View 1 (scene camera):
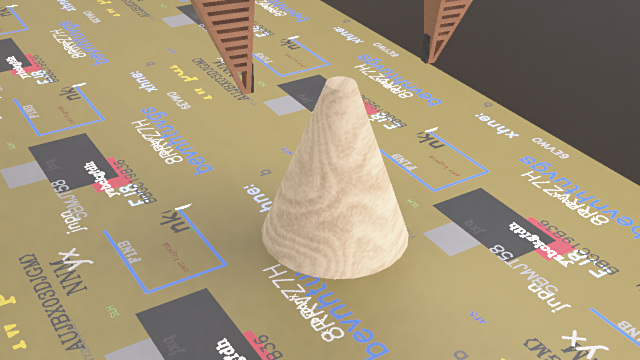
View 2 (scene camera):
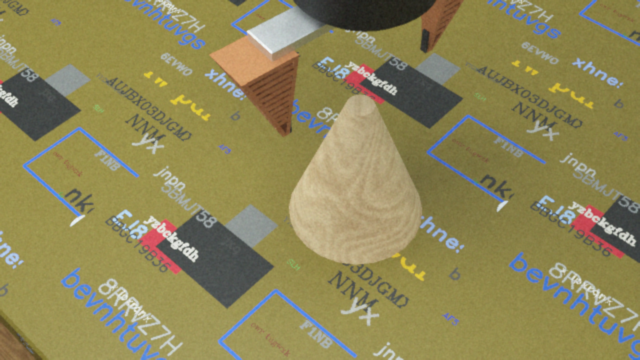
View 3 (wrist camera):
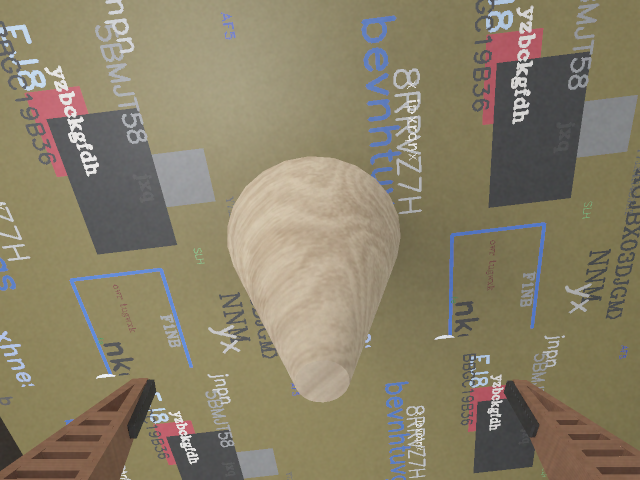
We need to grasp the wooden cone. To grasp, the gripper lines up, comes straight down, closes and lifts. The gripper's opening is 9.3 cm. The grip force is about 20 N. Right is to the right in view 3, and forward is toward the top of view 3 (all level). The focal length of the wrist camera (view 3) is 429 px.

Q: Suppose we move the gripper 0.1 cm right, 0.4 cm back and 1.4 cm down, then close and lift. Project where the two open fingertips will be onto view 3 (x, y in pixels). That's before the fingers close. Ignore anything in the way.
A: (174, 361) and (484, 363)

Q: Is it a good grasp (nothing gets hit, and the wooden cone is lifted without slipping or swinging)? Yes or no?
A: Yes
